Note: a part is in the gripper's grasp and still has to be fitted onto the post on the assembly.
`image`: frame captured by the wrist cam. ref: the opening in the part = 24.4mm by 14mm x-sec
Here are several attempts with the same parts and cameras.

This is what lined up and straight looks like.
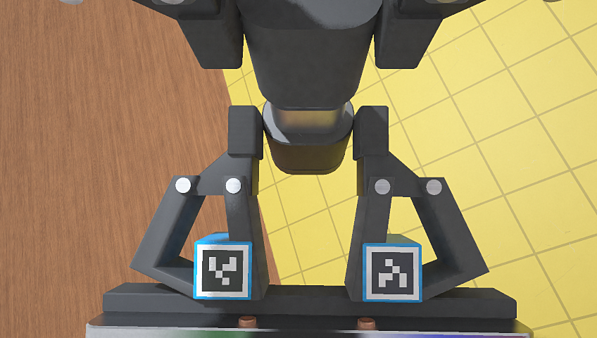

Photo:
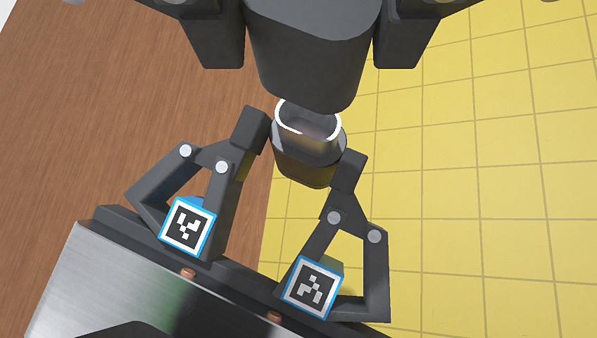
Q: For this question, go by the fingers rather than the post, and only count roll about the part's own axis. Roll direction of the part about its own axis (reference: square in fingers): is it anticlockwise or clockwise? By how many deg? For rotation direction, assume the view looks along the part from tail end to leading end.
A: Clockwise, 24.1°
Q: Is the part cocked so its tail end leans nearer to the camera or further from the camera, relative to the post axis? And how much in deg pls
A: Further, 0.2°
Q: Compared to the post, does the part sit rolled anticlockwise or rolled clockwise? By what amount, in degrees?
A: 0.0°
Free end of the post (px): [307, 117]
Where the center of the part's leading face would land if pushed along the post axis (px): [307, 118]
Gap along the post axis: 27.6 mm

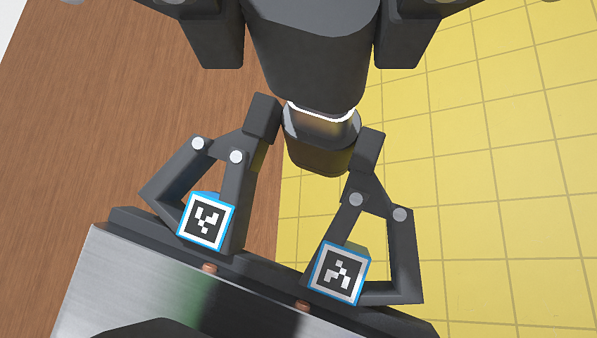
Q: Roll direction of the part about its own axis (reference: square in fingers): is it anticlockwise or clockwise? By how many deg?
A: Clockwise, 21.6°
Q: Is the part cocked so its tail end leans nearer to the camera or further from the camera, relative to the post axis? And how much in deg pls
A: Further, 0.4°
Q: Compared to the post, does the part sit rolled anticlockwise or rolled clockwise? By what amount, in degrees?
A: Clockwise, 1.6°
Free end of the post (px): [320, 98]
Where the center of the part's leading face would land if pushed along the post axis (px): [315, 114]
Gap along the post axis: 22.7 mm
